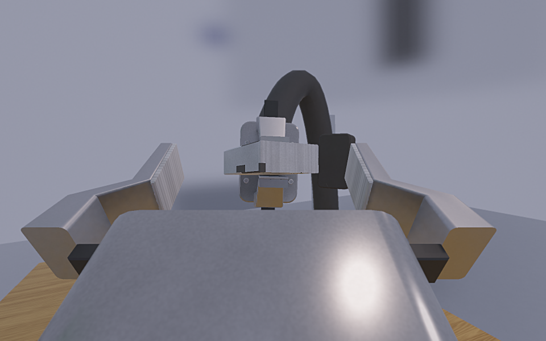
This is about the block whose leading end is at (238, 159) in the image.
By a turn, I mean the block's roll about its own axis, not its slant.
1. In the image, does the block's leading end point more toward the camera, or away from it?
toward
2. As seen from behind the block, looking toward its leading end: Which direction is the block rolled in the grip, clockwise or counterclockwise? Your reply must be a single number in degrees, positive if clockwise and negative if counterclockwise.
4
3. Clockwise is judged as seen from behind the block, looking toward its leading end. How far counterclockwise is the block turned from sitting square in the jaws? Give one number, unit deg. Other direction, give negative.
-4
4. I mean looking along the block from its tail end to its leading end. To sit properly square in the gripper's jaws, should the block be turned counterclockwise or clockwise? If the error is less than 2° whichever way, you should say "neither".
counterclockwise
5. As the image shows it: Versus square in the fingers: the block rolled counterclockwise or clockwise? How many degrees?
counterclockwise, 4°
